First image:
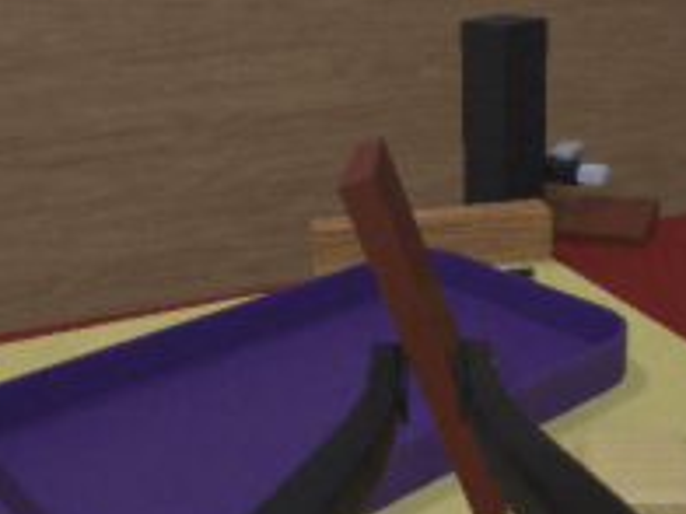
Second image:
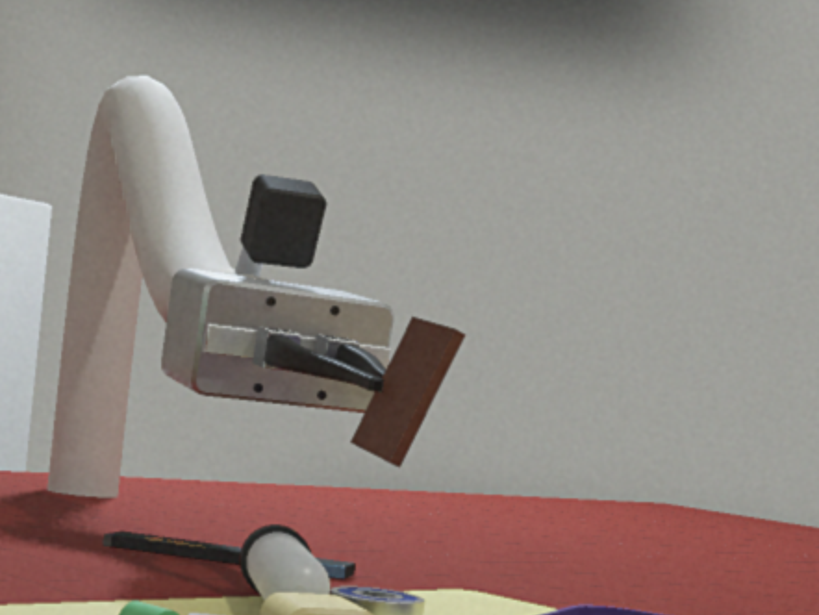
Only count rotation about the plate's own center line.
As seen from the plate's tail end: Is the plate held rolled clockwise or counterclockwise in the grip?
Counterclockwise
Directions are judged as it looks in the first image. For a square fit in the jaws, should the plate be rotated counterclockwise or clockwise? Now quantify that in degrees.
Clockwise, 19°
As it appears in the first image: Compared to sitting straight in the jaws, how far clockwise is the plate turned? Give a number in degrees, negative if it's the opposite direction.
-19
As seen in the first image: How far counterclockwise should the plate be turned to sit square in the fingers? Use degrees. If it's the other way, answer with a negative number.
-19
